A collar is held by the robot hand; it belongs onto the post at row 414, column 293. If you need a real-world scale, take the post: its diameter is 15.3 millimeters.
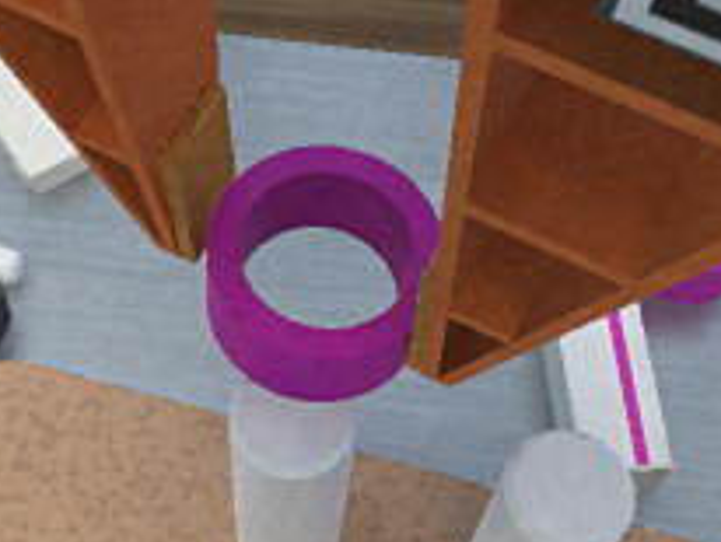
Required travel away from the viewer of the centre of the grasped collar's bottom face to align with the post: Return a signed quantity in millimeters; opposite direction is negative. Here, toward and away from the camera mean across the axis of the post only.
-15
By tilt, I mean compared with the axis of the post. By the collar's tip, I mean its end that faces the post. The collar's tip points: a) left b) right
a
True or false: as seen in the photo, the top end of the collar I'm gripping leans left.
False
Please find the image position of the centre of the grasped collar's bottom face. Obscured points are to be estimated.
(317, 299)
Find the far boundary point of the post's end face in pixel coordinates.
(296, 362)
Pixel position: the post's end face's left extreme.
(237, 410)
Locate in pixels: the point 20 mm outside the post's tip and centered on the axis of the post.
(296, 341)
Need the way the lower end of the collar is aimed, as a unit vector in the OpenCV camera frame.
[-0.08, 0.44, 0.89]
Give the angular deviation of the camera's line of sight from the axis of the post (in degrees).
22°
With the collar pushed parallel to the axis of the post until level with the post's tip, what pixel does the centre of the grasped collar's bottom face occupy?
(317, 302)
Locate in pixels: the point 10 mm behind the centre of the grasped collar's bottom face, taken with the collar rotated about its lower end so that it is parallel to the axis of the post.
(320, 259)
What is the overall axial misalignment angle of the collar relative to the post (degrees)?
3°
